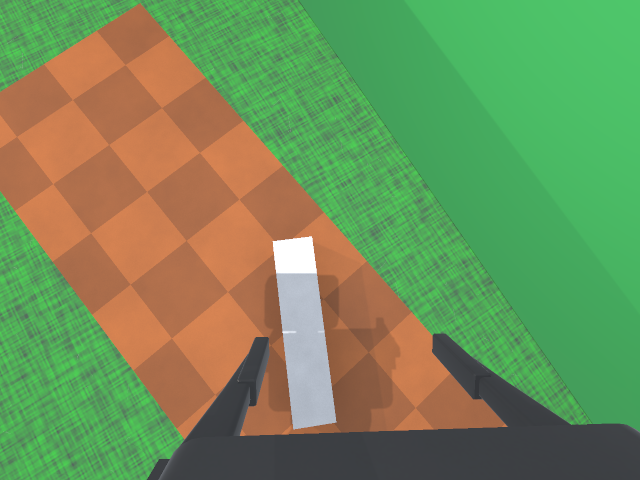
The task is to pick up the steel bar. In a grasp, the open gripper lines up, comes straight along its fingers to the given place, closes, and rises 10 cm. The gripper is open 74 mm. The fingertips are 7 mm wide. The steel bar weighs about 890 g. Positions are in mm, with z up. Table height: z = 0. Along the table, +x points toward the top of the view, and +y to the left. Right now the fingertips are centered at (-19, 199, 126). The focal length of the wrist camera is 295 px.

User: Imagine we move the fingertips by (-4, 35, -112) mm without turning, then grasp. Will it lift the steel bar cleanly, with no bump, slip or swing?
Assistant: Yes

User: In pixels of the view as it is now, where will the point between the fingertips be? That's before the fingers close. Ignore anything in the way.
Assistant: (289, 323)

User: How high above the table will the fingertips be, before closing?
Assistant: 13 mm
